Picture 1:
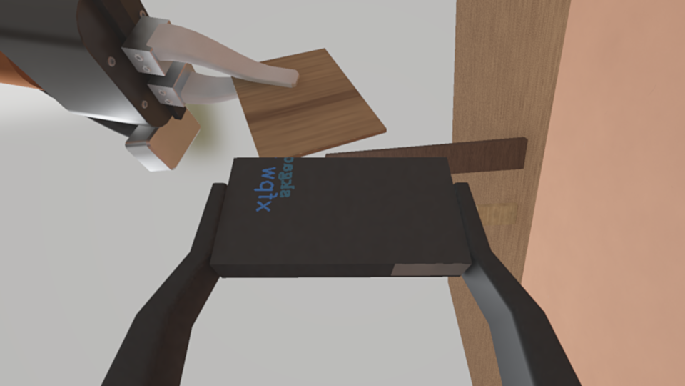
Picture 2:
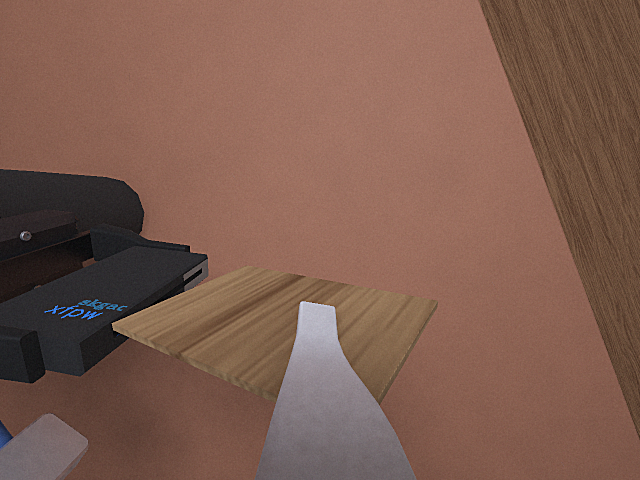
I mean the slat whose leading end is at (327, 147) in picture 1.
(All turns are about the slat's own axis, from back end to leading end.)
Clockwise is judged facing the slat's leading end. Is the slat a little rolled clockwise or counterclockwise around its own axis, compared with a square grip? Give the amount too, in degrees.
3° clockwise
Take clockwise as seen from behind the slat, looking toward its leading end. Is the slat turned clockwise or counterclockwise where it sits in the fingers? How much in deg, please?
3° counterclockwise
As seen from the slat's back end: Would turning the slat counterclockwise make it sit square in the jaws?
No
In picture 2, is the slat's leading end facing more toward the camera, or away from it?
Away
